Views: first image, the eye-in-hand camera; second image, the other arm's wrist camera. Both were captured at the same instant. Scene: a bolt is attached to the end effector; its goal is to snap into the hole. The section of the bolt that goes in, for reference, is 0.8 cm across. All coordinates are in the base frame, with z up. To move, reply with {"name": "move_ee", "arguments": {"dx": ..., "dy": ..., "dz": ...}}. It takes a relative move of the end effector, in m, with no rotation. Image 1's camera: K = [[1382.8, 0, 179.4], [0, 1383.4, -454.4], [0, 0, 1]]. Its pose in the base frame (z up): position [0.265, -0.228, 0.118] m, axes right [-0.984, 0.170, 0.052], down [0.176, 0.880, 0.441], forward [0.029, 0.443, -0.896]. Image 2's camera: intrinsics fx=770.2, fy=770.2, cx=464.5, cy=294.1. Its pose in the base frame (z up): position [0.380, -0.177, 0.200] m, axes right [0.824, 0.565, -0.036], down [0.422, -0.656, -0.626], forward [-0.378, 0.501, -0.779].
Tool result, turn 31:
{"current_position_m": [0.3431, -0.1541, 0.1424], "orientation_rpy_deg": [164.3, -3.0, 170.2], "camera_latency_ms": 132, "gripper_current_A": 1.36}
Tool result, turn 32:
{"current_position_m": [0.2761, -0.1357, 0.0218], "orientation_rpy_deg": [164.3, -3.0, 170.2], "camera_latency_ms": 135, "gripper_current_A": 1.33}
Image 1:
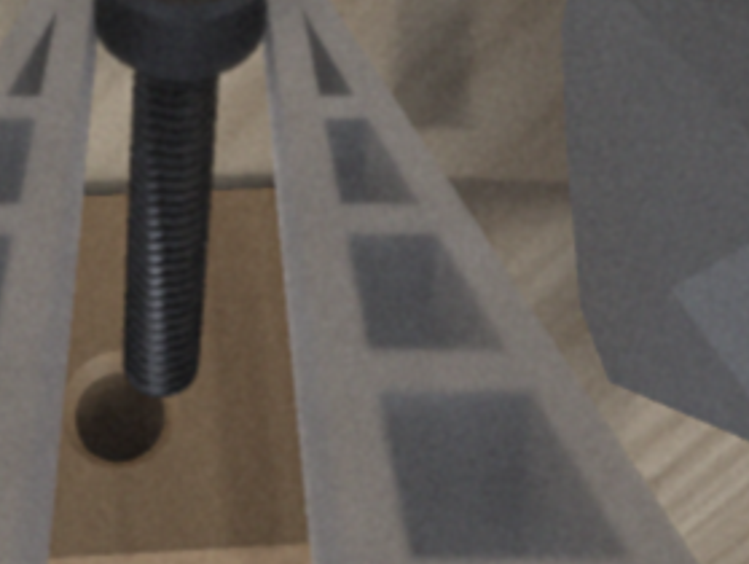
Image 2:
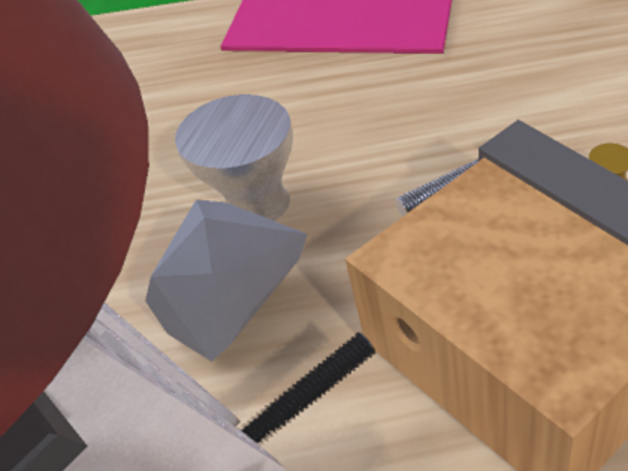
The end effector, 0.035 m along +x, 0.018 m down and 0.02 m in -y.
{"name": "move_ee", "arguments": {"dx": 0.0350, "dy": -0.0200, "dz": -0.0180}}
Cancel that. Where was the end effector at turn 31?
[0.3431, -0.1541, 0.1424]
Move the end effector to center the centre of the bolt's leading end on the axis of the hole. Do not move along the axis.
{"name": "move_ee", "arguments": {"dx": 0.0042, "dy": -0.0007, "dz": -0.0021}}
